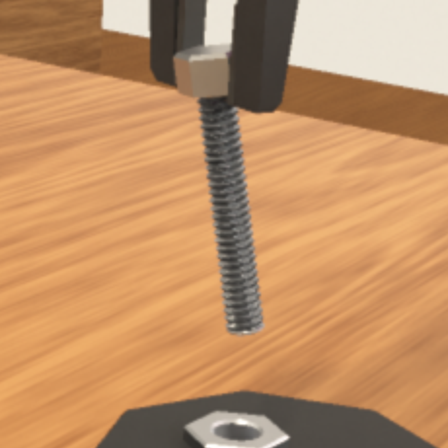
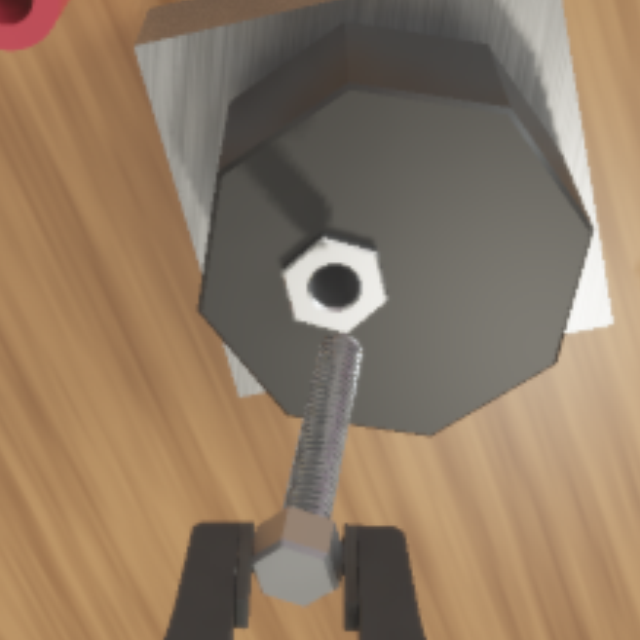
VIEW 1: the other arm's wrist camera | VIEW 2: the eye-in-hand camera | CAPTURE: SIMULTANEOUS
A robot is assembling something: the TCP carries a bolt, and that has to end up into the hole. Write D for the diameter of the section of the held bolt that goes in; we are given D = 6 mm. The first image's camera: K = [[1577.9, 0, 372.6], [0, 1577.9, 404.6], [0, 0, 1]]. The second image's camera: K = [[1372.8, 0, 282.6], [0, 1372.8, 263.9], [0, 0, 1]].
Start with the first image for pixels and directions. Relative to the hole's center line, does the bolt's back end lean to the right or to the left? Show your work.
Tip at x=245, y=329
30 mm back along its center line: x=221, y=133
If it were straight, that would be at x=262, y=133
The difference has a component of 40.9 px to the left
At about 6.98 px/mm, that's 40.9 / 6.98 = 5.9 mm
Its back end leans asin(5.9 / 30) = 11° that way, so its tip points to the right
Final answer: left
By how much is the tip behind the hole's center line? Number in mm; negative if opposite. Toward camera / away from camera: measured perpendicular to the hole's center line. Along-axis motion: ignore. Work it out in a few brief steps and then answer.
The first image: tip at x=245, y=329, hole at x=236, y=430
The second image: tip at x=341, y=349, hole at x=334, y=287
Let g be the gap along the axis, d the offset away from the first image's camera, and s the offset to the right in the first image
s ≈ 0.0 mm
In the first image it looks 15.2 mm out along the axis: 0.92 g + 0.39 d = 15.2
In the second image it looks 8.4 mm out along the axis: 0.46 g - 0.63 d - 0.62 s = 8.4
Solving: g = 16.9 mm, d = -1.0 mm
Final answer: -1.0
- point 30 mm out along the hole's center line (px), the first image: x=252, y=244
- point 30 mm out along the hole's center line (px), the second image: x=337, y=395
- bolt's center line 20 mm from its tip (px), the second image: x=320, y=446
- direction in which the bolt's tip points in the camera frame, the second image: [0.16, -0.56, 0.81]
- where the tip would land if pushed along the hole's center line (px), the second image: x=339, y=291
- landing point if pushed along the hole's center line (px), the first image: x=236, y=432
